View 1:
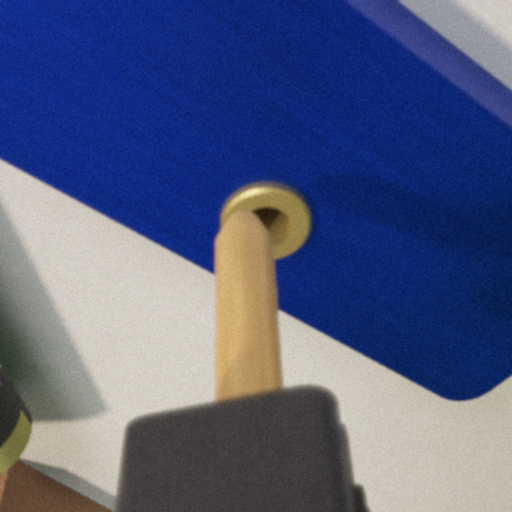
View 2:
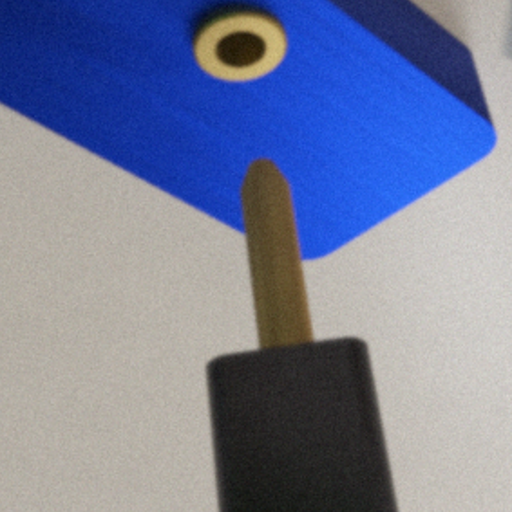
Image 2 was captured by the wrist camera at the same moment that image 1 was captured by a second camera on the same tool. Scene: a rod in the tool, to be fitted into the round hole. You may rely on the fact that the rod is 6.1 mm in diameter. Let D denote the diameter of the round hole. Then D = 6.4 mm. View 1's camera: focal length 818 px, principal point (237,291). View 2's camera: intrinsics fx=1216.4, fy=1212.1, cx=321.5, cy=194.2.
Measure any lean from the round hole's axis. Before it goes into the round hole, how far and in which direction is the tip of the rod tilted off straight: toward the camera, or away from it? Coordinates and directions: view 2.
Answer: 2° away from the camera
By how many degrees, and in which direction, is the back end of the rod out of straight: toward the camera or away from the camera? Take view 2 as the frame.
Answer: 2°, toward the camera
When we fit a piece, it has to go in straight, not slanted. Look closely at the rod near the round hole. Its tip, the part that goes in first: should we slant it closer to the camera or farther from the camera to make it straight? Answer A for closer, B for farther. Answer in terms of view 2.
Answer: A
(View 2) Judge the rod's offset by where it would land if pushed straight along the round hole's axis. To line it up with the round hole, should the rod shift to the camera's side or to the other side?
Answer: the camera's side
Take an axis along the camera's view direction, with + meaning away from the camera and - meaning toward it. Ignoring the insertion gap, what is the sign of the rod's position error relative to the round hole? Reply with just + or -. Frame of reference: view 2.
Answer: +
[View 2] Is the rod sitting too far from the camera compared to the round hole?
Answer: Yes
